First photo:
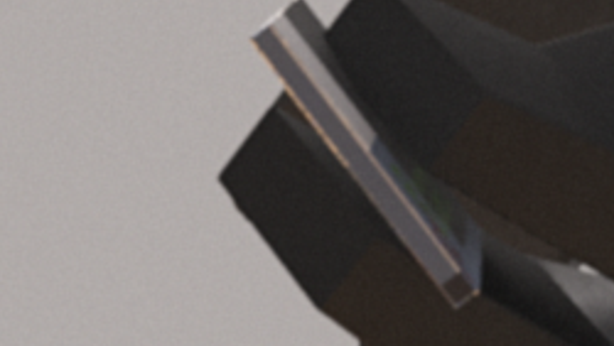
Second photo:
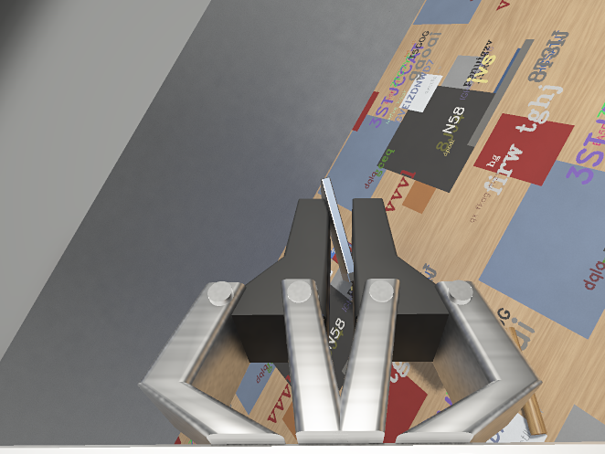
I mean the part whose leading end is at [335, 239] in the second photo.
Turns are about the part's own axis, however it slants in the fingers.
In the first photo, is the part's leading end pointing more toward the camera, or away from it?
Toward
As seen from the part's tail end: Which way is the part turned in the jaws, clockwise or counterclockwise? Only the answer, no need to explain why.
Counterclockwise
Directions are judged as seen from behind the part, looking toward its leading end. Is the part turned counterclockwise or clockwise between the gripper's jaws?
Counterclockwise
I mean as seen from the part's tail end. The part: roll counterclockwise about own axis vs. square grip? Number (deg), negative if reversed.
15
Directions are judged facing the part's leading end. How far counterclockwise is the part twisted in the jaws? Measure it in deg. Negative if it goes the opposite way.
-15
